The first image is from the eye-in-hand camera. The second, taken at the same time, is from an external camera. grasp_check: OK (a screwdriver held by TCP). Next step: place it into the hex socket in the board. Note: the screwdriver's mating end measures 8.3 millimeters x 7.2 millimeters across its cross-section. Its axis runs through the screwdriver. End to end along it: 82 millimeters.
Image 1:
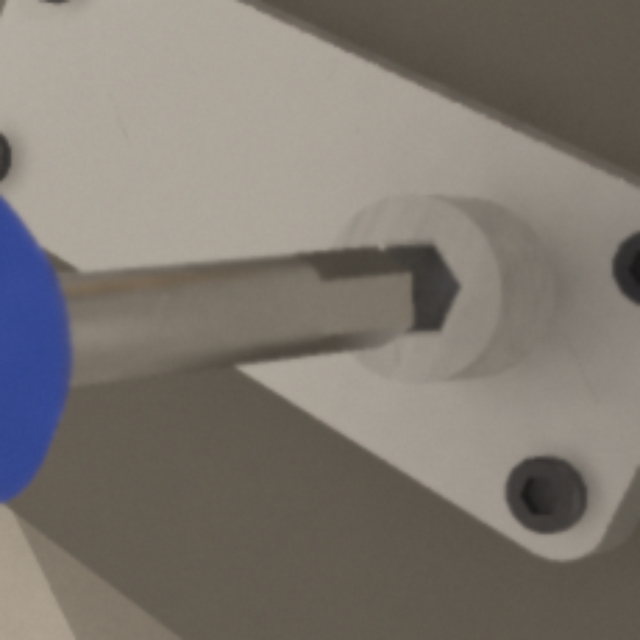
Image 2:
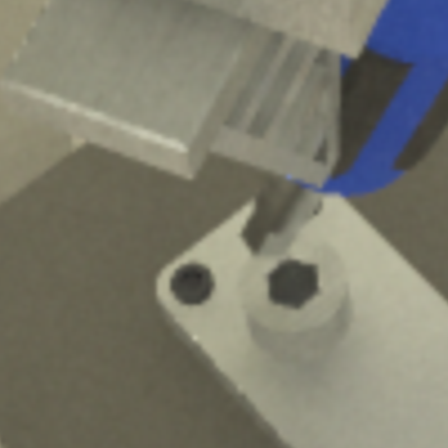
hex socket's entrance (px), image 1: (409, 288)
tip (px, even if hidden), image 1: (383, 296)
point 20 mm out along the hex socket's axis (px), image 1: (292, 290)
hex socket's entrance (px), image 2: (292, 281)
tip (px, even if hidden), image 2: (266, 237)
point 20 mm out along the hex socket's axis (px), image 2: (281, 220)
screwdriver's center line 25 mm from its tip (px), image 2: (307, 164)
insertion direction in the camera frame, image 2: [0.06, 0.51, 0.86]
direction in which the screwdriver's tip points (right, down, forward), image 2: [-0.26, 0.45, 0.85]
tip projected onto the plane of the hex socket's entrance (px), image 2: (273, 271)
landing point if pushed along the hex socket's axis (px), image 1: (447, 294)
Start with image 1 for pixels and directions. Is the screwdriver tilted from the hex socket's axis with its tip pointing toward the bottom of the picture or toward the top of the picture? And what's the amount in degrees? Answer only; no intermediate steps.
4° up
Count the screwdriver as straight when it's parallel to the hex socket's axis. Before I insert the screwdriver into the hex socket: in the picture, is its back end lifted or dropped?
Dropped
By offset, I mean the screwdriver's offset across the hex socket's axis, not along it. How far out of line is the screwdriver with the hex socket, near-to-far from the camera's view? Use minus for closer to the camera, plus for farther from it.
-3.4 mm
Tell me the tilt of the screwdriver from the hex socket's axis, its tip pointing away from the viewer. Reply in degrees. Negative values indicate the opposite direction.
-18
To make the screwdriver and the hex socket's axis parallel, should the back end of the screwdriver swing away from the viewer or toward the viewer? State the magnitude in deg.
18° toward
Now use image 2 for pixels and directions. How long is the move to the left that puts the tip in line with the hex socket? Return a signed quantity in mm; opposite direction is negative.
-2.6
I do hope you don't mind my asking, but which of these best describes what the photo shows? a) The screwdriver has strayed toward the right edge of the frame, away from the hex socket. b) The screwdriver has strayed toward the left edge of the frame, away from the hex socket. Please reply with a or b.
b
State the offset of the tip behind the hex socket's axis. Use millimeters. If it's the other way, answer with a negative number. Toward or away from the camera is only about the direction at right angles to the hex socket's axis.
+2.3
